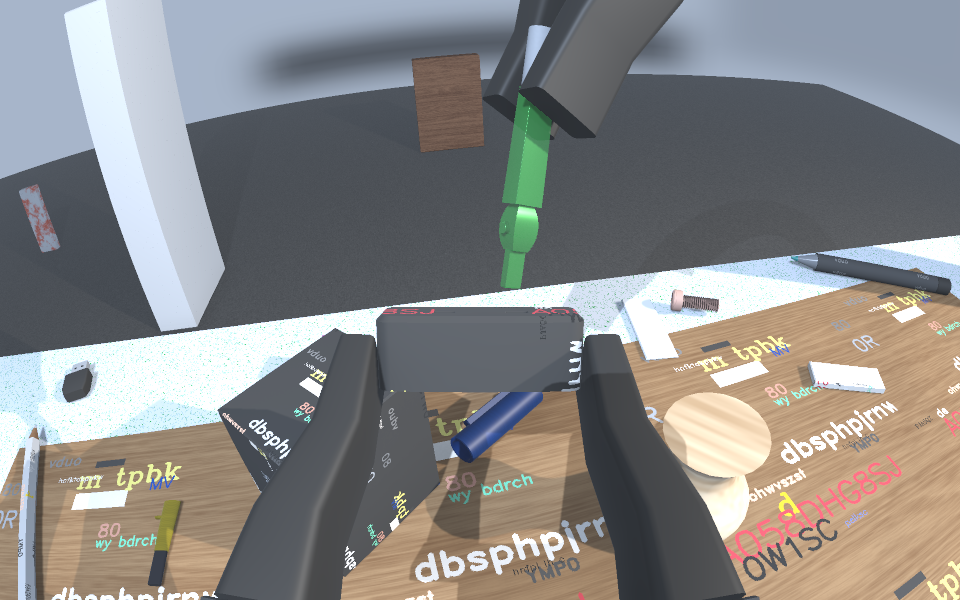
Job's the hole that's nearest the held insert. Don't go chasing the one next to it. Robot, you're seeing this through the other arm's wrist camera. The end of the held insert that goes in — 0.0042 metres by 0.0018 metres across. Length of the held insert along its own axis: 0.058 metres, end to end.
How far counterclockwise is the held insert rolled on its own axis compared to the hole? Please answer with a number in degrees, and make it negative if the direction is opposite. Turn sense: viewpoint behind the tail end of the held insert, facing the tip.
33.3
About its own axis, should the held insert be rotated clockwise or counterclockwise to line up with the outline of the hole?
clockwise
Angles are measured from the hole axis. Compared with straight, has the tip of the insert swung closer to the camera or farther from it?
closer
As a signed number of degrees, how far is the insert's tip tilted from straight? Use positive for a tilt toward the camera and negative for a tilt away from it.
+1.7°
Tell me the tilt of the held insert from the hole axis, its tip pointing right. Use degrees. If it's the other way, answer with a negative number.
-7.6
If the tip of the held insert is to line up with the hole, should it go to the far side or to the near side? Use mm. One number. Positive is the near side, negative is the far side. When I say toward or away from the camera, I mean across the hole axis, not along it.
3.5
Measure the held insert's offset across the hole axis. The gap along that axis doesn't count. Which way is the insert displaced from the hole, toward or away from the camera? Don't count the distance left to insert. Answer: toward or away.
away
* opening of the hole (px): (516, 311)
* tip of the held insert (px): (510, 287)
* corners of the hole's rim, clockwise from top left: (505, 310), (526, 310), (527, 312), (506, 312)
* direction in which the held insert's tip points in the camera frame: [-0.13, 0.98, 0.15]
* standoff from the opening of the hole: 4.7 mm
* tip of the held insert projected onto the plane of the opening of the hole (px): (510, 308)
